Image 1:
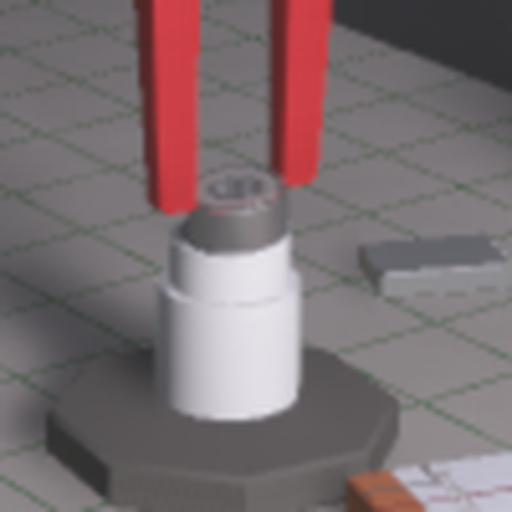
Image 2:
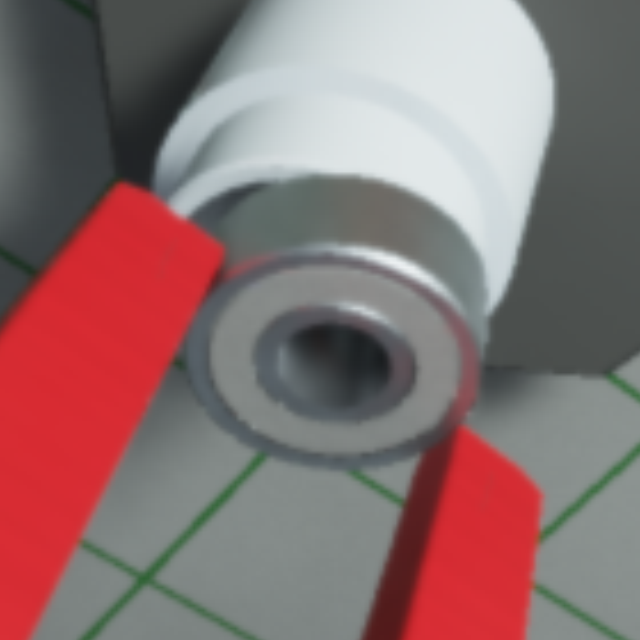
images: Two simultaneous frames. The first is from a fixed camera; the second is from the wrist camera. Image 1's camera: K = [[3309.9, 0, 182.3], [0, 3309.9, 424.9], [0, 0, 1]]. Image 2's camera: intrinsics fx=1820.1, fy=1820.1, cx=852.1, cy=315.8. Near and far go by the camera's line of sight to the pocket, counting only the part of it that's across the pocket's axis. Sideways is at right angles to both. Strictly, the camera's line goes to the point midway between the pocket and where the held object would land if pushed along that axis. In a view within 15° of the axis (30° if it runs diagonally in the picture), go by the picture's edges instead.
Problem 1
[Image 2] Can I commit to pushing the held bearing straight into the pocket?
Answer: No. Tilt the held bearing's tail end 8° to the left, pivoting on its leading end. Move the held bearing 2.2 mm to the left and 3.6 mm further from the camera. Then guide it straight in.
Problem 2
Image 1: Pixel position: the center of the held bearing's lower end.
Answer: (239, 228)
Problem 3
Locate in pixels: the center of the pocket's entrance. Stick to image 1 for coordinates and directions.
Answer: (229, 232)
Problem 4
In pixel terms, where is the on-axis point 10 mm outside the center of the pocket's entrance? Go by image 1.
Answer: (230, 177)
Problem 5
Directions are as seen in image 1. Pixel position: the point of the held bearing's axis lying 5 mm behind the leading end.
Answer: (237, 202)
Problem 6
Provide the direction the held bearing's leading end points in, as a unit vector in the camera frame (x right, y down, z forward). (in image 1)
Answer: [0.07, 0.86, 0.51]
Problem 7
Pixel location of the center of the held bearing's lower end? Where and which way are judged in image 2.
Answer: (347, 288)
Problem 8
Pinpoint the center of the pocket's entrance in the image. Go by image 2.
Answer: (304, 297)
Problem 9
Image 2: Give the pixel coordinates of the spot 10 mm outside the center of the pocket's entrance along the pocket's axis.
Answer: (264, 390)
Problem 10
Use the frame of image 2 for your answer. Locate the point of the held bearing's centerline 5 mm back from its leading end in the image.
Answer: (339, 337)
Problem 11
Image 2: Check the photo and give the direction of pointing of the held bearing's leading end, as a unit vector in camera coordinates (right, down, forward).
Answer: [-0.12, -0.62, 0.78]
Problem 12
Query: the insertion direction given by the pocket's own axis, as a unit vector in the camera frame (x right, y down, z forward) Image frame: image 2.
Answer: [0.00, -0.57, 0.82]
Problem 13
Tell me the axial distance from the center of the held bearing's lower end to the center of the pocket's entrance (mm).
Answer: 2.3
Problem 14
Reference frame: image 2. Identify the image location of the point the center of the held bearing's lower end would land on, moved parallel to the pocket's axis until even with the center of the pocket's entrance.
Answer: (355, 268)
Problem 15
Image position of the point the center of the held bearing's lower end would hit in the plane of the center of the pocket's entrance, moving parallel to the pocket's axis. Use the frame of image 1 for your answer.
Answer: (238, 241)
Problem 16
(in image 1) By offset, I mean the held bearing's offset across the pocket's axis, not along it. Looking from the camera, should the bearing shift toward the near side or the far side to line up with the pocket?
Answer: Far side
